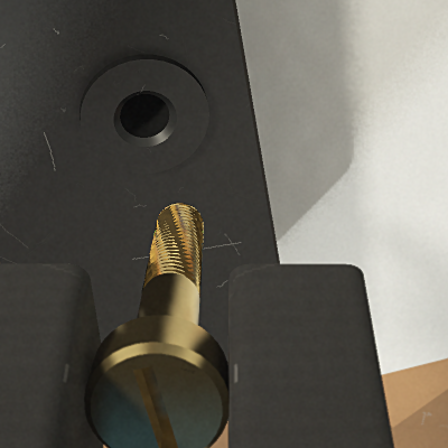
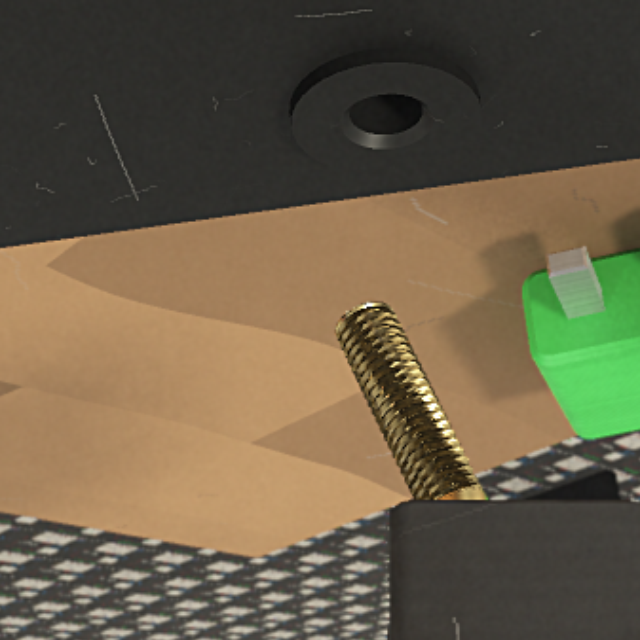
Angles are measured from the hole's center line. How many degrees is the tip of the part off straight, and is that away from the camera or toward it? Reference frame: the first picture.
17°, away from the camera

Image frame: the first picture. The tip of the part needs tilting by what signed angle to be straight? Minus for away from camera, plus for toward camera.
+17°

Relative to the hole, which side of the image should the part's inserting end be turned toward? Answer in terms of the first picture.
Left

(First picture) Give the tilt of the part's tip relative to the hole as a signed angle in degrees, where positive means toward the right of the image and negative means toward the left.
+7°

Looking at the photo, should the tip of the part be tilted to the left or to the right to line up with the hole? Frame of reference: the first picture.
To the left.

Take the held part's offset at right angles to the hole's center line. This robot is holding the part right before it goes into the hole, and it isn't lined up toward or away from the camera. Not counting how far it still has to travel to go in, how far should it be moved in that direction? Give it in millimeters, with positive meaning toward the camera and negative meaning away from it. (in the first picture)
+4 mm

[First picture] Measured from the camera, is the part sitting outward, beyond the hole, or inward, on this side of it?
Outward

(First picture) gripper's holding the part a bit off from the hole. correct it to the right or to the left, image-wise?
to the left
